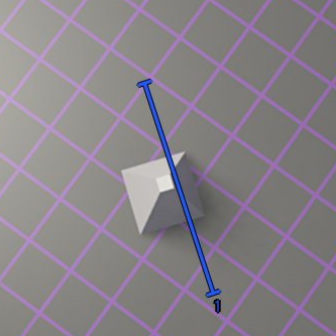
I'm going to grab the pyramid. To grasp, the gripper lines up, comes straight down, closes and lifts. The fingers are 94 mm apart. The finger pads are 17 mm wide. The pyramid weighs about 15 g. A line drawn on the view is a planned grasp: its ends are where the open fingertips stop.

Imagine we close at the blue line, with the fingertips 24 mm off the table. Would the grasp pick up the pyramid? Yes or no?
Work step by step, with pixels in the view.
Open fingertips: (144, 83) and (213, 293)
Way in: clear.
The fingers overlap it by 21 mm from their tips.
Width at the pads: 16 mm
Once gripped, the pads press on it about 15° from head-on.
Weight: about 15 g
Center of mass: (163, 190), 3 mm horizontally from the middle of where it's gripped
The pads can hold that.
Answer: Yes
